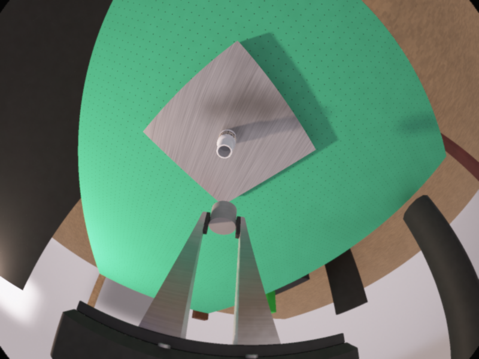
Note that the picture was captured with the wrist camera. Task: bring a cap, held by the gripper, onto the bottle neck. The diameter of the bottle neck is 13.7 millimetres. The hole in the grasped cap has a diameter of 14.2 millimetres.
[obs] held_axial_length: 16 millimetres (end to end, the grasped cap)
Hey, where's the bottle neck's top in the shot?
(224, 151)
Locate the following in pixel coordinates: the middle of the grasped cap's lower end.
(224, 209)
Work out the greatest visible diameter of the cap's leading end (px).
25 px
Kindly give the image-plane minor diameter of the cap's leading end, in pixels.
17 px
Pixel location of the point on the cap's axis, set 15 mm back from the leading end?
(222, 225)
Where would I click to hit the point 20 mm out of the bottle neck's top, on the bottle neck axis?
(221, 163)
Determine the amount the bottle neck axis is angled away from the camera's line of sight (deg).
28°
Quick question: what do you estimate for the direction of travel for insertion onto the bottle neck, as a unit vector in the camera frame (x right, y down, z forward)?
[0.03, -0.59, 0.81]
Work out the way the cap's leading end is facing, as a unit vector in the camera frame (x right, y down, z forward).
[0.04, -0.58, 0.81]
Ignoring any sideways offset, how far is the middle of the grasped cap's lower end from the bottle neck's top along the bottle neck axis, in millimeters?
45.3 mm
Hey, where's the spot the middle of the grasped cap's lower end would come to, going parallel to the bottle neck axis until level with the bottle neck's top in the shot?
(229, 174)
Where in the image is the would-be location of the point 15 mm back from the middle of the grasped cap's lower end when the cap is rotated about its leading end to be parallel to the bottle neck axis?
(222, 225)
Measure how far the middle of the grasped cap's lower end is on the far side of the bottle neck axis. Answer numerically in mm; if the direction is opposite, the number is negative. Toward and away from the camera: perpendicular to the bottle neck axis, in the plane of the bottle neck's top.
+22.8
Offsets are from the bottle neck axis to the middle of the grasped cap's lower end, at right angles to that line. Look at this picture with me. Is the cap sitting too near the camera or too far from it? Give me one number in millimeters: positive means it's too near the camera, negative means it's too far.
-22.8 mm
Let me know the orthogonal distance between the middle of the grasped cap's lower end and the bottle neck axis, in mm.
24.1 mm
